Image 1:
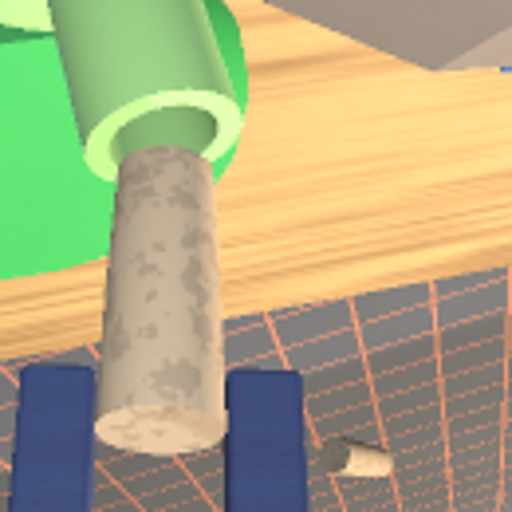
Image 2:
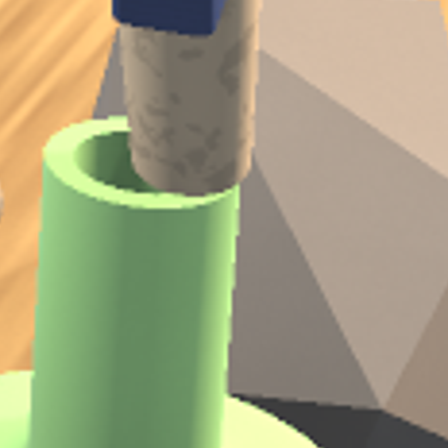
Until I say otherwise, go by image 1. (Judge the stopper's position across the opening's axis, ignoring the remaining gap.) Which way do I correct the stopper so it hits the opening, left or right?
right

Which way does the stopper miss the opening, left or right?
left

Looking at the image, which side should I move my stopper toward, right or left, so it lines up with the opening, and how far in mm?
Right, 0.9 mm

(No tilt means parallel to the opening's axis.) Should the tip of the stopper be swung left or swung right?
It should be swung left.

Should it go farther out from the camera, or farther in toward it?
Farther in toward the camera, 4.5 mm.

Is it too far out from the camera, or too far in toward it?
Too far out from the camera, 4.5 mm.

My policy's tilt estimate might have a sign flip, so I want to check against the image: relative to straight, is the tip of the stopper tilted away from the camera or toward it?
The tip is tilted away from the camera.
